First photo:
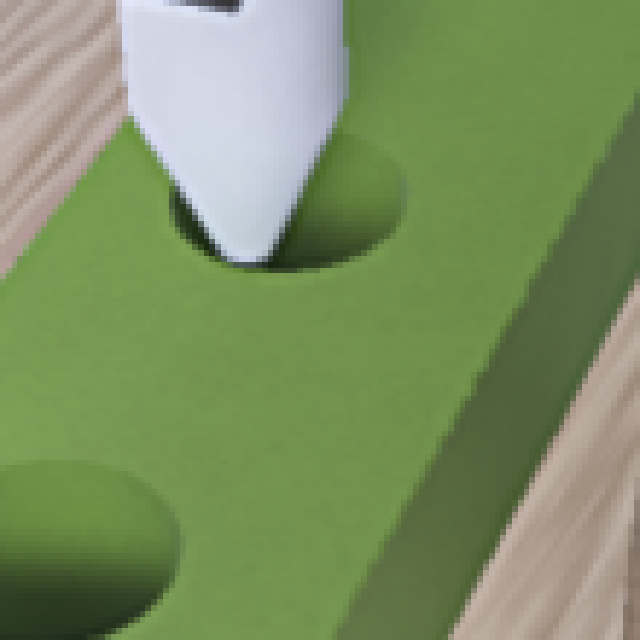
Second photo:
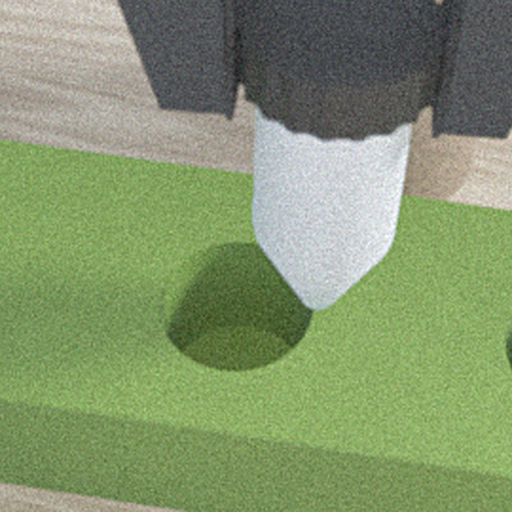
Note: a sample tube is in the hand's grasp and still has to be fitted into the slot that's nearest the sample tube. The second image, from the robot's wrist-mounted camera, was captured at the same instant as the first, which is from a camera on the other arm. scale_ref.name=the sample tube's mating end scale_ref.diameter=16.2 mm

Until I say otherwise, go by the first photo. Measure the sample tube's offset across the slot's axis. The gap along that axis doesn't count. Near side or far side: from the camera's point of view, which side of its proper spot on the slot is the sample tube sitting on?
Near side
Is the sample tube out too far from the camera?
No
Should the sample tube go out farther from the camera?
Yes
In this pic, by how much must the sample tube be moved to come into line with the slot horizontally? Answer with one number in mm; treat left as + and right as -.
-3 mm
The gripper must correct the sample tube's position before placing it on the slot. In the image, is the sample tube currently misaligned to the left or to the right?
To the left
